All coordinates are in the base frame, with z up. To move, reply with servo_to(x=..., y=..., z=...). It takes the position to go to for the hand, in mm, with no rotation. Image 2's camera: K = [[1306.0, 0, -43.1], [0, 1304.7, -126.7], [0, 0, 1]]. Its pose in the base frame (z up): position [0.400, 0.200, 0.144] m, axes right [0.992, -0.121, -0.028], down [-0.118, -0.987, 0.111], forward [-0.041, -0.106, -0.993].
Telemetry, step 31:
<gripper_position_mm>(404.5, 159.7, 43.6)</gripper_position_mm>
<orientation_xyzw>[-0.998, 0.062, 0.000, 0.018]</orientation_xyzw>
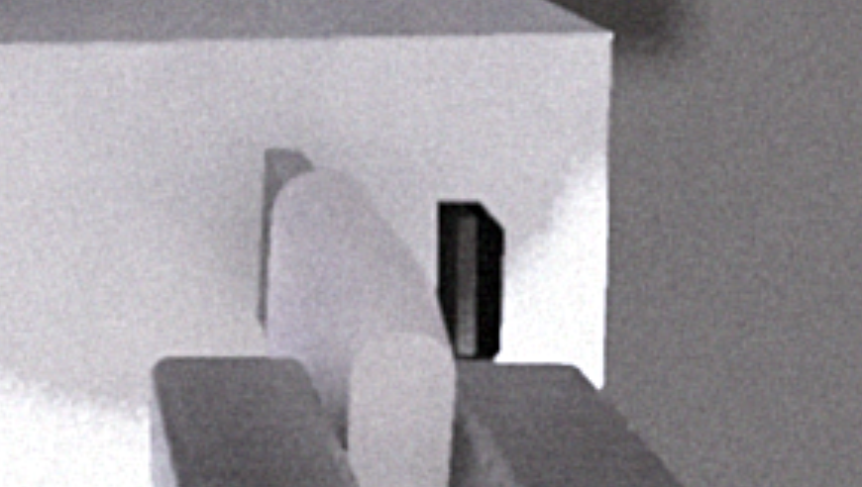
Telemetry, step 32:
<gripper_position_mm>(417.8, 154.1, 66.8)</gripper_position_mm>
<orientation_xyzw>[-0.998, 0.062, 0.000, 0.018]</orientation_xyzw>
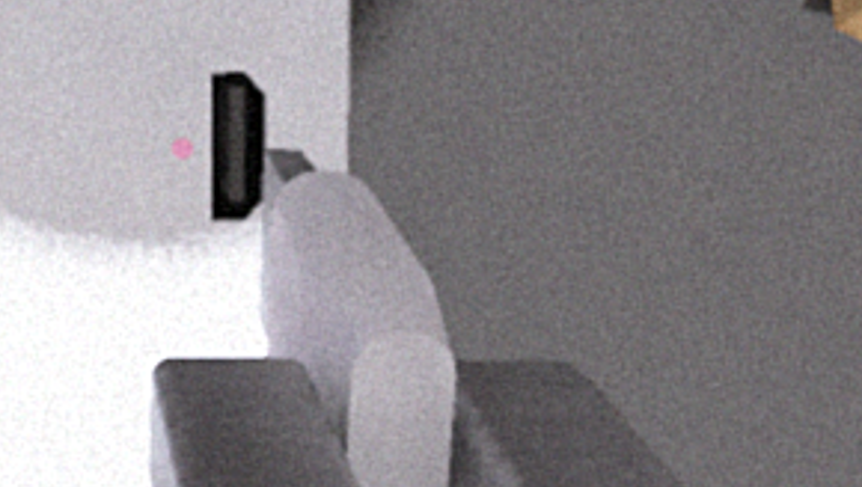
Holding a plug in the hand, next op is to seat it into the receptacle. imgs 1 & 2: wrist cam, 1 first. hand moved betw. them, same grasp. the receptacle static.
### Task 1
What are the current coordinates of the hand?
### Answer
(417.8, 154.1, 66.8)
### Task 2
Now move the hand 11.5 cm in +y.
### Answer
servo_to(x=417.8, y=269.1, z=66.8)
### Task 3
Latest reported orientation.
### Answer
[-0.998, 0.062, 0.000, 0.018]
